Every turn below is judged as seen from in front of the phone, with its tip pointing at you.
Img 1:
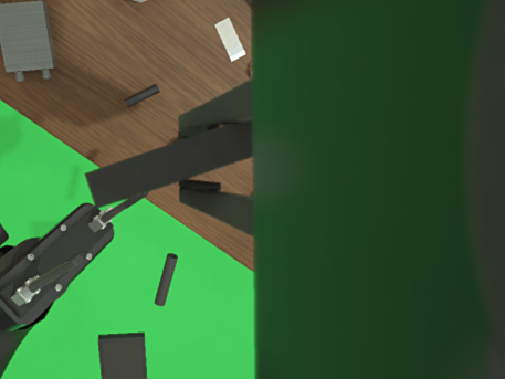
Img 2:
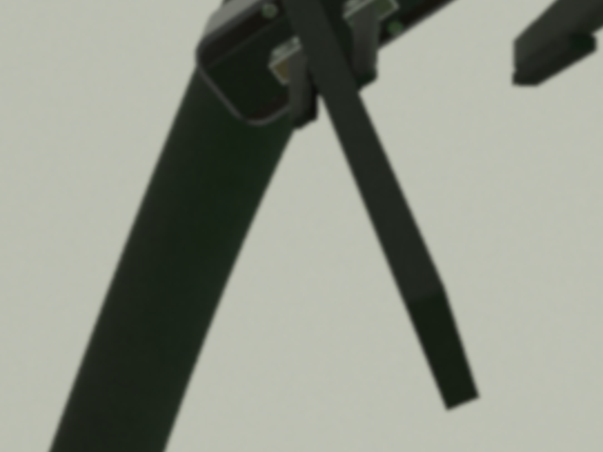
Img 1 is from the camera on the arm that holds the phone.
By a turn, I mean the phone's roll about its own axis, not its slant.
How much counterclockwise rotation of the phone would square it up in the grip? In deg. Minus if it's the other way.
18
